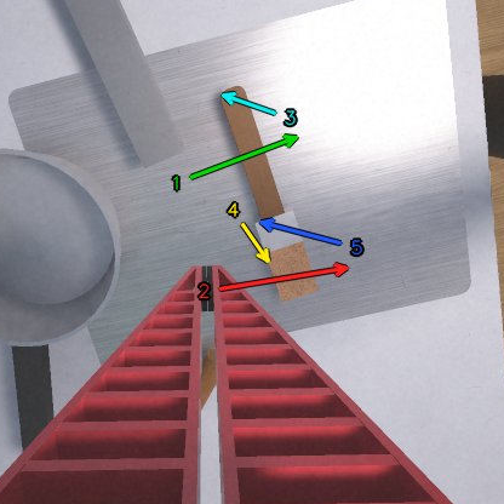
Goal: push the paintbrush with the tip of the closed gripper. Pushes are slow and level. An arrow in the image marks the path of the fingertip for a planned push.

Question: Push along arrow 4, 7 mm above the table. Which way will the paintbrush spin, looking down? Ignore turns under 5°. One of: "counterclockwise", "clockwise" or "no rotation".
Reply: no rotation
